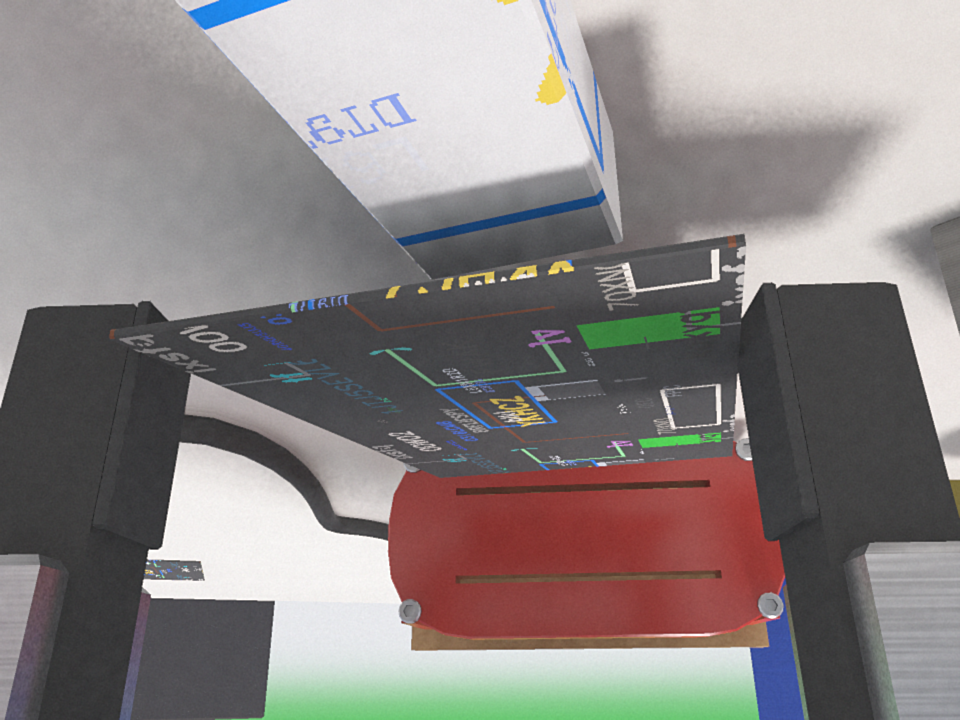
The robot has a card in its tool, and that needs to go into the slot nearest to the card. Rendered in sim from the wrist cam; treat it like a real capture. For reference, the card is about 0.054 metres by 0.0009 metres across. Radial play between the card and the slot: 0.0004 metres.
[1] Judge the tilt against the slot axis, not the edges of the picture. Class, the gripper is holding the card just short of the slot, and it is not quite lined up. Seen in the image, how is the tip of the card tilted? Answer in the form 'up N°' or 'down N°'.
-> up 4.6°
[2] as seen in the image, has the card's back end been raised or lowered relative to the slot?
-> it's been lowered.
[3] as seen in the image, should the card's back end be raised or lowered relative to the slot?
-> it should be raised.
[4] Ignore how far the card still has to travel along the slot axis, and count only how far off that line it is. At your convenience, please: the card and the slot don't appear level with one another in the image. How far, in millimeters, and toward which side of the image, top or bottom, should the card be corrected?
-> Toward the top, 1.6 mm
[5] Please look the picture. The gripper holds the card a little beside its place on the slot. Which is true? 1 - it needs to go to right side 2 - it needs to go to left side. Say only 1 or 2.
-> 1
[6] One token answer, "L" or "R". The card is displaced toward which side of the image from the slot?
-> L
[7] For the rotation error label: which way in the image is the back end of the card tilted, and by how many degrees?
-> Left, 10.5°
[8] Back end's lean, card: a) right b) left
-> b
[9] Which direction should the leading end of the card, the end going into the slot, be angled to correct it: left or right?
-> left
